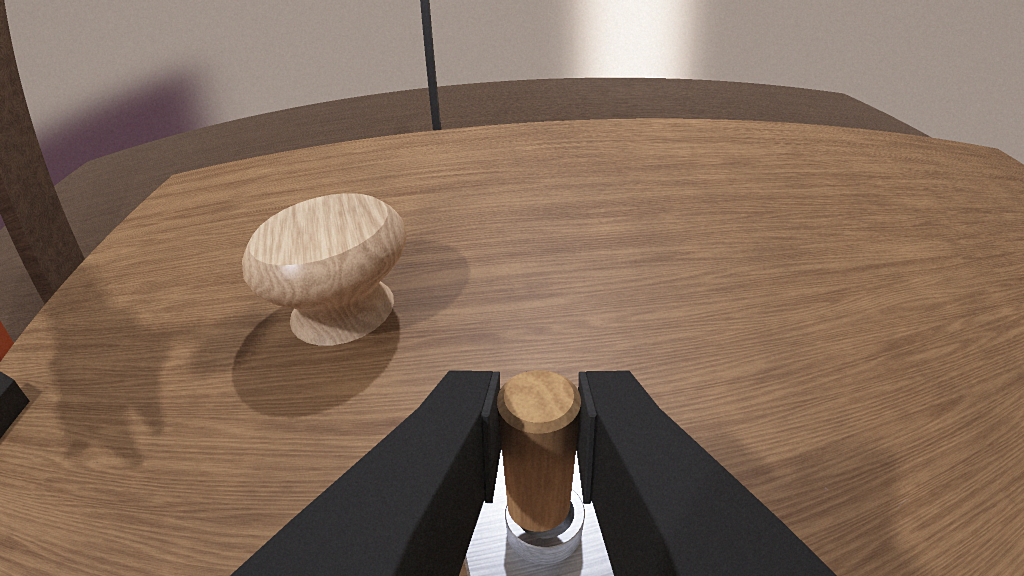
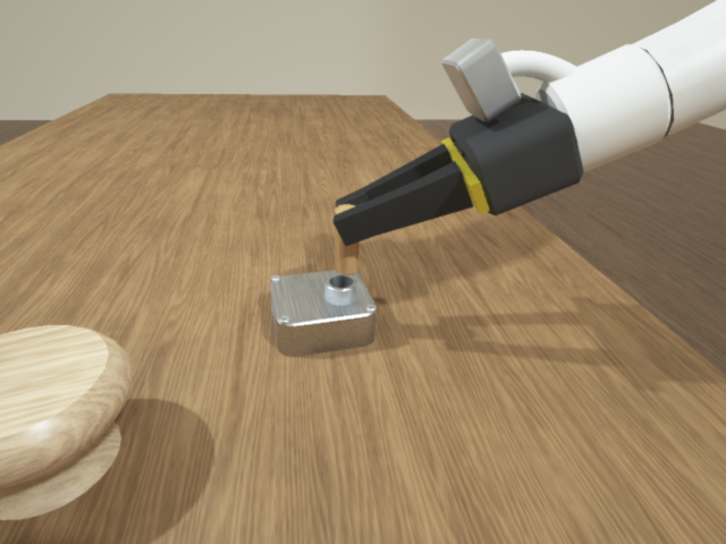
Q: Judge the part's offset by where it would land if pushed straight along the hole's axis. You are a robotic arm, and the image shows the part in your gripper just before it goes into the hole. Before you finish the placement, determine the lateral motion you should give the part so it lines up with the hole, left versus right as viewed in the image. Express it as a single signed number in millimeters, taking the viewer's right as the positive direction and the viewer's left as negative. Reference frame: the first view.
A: +1.9 mm
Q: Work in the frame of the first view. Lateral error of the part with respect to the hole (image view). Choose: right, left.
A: Left
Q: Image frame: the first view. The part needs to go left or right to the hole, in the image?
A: Right
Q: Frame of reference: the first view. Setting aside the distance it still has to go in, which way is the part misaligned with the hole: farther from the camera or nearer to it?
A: Nearer
